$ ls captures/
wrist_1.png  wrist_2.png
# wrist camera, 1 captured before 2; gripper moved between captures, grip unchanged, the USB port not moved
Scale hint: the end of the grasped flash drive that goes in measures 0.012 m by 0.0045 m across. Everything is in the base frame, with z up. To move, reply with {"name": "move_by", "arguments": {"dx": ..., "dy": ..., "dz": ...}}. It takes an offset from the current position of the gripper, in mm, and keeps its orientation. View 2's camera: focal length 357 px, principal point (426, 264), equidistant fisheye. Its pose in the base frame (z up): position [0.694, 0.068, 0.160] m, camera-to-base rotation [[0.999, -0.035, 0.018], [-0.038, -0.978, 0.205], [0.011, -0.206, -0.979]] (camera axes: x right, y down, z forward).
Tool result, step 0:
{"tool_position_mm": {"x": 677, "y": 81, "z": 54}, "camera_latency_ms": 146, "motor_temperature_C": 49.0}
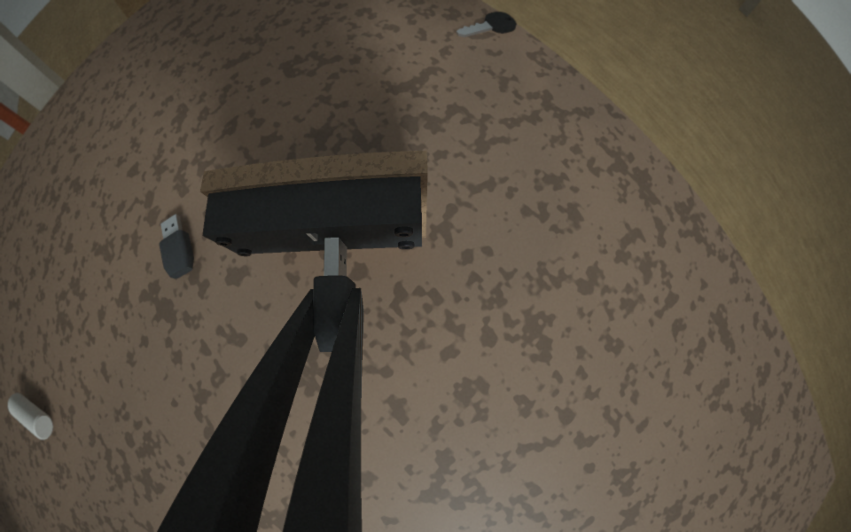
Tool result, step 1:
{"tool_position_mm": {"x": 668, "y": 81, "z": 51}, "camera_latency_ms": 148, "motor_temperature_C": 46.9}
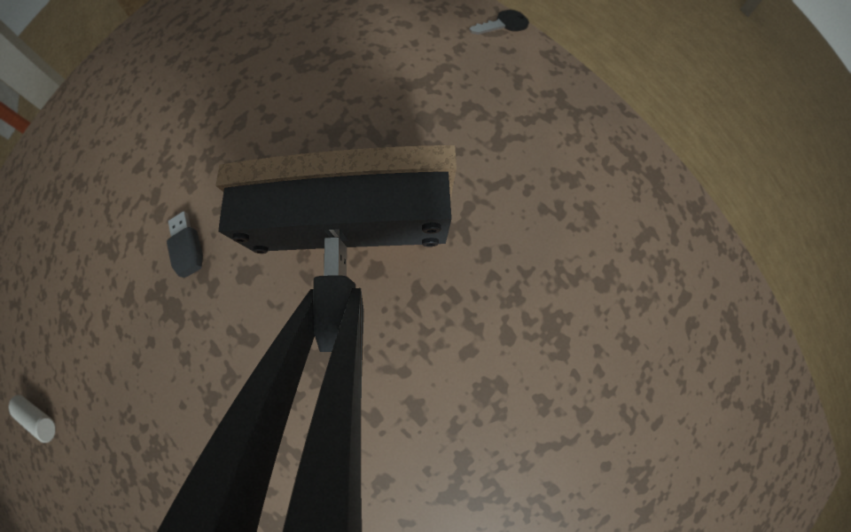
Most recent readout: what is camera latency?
148 ms
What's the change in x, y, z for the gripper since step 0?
{"x": -9, "y": 0, "z": -3}
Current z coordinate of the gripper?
51
